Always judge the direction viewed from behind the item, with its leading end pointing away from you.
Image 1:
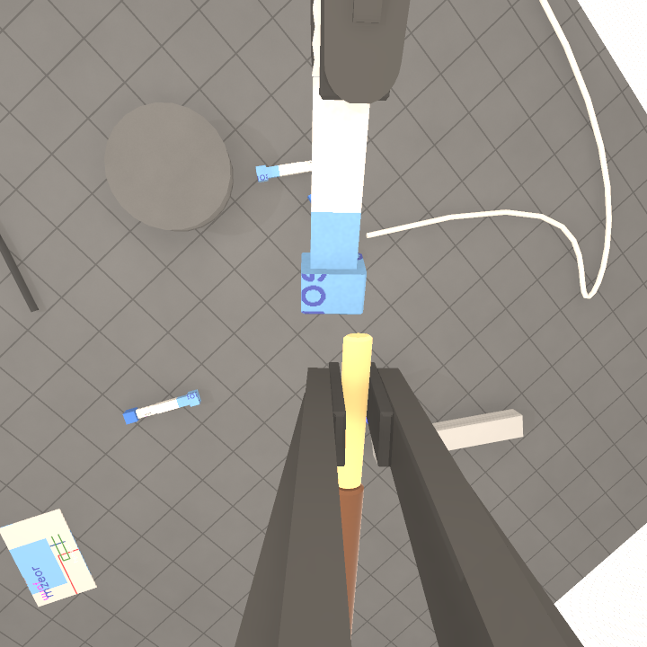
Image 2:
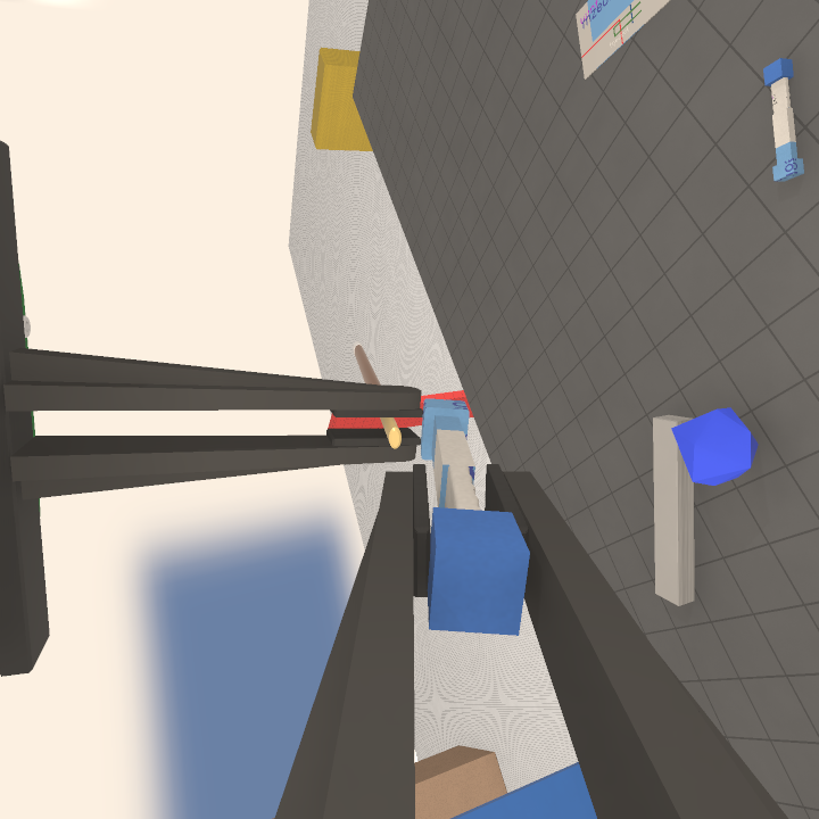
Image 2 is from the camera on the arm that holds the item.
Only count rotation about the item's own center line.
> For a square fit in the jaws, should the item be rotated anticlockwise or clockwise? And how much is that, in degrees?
Anticlockwise, 4 degrees
